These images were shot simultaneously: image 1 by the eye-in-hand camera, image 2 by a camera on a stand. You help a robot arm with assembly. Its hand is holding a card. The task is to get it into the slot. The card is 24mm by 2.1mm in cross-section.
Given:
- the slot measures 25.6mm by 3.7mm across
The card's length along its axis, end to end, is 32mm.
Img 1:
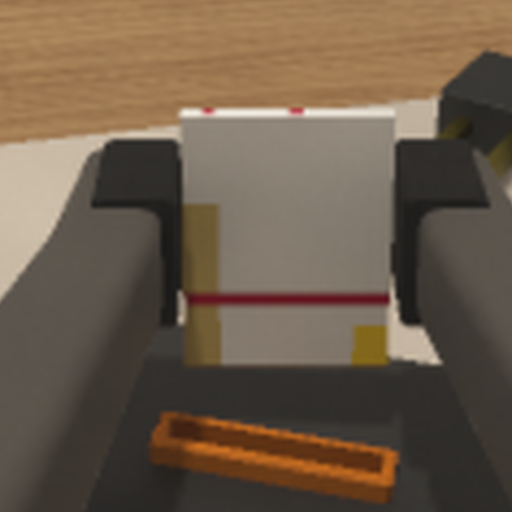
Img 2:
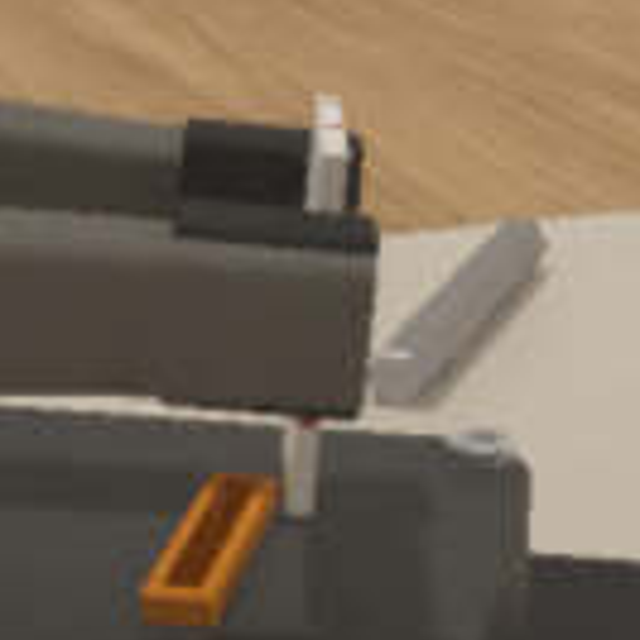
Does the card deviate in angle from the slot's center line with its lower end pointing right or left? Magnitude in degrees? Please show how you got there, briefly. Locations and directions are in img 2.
Lower end at [296, 470]
30 mm back along its center line: [329, 146]
If it were straight, that would be at [297, 149]
The difference has a component of 32.6 px right
At about 11.61 px/mm, that's 32.6 / 11.61 = 2.8 mm
Its tail end leans asin(2.8 / 30) = 5° that way, so its lower end points left
So: left, 5°
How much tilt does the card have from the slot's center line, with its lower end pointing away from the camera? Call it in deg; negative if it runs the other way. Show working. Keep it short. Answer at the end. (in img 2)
If it were straight, the card would be seen about 68° from end-on
It's seen about 71° from end-on
Its tail end leans 71 - 68 = 3° away from the camera, so its lower end points towards the camera
So: -3
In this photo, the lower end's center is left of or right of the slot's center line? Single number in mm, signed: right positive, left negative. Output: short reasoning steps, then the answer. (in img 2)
Lower end at [296, 470], slot at [212, 530]
Gap along the axis ≈ 6.4 mm
Pushed straight in, it lands at [296, 535]
Its miss has a component of 84.0 px right
Scale that way ≈ 11.02 px/mm
Offset = 84.0 / 11.02 = 7.6 mm
So: 7.6
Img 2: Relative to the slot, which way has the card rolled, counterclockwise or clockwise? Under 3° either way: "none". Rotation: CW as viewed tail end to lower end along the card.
counterclockwise
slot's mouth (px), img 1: [274, 445]
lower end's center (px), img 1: [285, 362]
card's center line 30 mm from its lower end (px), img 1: [287, 127]
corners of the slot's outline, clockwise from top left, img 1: [171, 417], [385, 454], [381, 474], [163, 436]
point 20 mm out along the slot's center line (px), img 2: [210, 324]
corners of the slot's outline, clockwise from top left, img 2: [222, 477], [260, 480], [201, 589], [159, 585]
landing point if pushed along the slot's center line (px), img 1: [282, 405]
